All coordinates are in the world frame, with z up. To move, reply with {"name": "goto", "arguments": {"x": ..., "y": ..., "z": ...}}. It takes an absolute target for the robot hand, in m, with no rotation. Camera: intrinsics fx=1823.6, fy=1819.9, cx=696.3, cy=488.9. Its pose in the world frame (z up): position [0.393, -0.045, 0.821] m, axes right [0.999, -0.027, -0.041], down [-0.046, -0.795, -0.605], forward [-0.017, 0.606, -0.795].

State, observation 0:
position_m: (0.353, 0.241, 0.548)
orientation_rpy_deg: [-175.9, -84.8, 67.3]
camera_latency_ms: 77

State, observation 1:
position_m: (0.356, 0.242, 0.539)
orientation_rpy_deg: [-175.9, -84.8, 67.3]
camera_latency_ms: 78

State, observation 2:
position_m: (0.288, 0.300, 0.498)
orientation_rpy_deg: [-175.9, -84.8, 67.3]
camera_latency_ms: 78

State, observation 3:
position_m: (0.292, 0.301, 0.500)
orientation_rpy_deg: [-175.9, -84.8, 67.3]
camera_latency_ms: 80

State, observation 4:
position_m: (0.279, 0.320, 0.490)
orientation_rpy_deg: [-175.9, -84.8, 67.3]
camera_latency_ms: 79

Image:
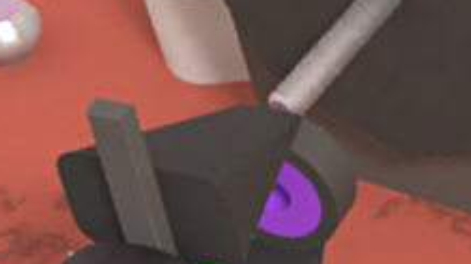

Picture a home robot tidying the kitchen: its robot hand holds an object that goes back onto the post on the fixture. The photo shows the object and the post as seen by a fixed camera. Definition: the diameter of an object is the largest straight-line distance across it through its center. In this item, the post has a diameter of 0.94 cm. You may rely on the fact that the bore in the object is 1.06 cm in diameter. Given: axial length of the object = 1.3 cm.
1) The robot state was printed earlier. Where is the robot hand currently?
(0.279, 0.320, 0.490)
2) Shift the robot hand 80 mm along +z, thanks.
{"name": "goto", "arguments": {"x": 0.279, "y": 0.320, "z": 0.570}}
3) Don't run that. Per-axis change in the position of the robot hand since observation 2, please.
(-0.009, 0.020, -0.008)
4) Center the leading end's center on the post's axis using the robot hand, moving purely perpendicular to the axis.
{"name": "goto", "arguments": {"x": 0.271, "y": 0.324, "z": 0.498}}
